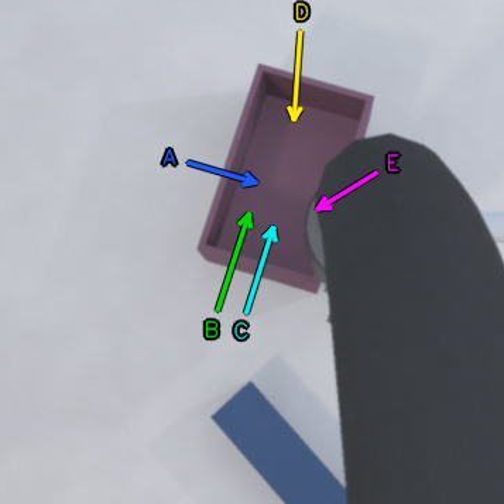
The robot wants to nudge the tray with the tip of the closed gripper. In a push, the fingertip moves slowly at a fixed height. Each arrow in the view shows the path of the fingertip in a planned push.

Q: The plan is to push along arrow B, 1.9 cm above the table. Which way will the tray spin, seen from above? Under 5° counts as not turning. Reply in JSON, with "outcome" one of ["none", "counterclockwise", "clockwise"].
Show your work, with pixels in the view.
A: The push goes from (217, 310) to (248, 214).
In the view, it goes mostly up.
The center of mass is at (288, 182).
The push's line passes left of the center of mass.
Pushing up, left of the center of mass, turns it clockwise.
Answer: {"outcome": "clockwise"}
